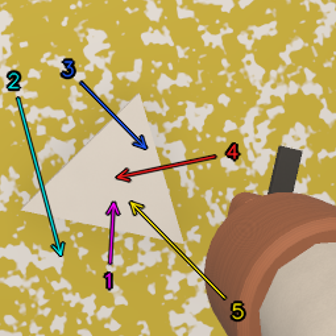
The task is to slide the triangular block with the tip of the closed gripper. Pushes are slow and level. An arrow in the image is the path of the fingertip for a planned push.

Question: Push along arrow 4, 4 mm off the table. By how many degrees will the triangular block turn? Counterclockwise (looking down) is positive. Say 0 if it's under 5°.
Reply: 0
